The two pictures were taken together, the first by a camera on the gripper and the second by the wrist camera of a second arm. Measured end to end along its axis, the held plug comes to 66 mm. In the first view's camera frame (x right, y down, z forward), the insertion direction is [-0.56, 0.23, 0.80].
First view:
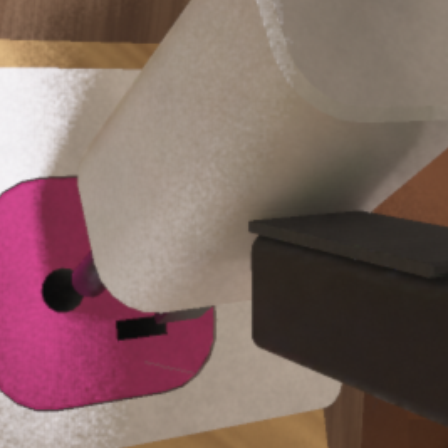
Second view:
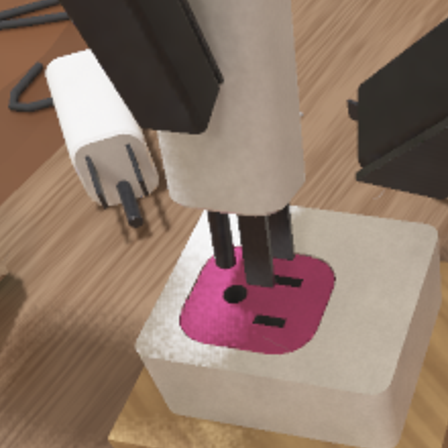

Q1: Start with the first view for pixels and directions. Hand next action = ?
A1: Swing the held plug's rear end 17 deg down in the image, pivoting on its leading end. Then push it straight in.
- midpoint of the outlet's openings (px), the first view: (103, 286)
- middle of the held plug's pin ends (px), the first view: (130, 276)
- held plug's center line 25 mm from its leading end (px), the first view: (204, 196)
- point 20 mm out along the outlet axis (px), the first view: (163, 273)
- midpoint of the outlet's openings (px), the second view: (258, 297)
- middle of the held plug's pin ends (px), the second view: (250, 268)
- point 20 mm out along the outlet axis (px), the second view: (237, 234)
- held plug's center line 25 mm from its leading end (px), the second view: (235, 161)
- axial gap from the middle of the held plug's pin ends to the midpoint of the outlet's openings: 9.2 mm
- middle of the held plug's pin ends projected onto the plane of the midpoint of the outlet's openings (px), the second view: (259, 296)
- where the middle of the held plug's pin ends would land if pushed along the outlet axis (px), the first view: (104, 282)
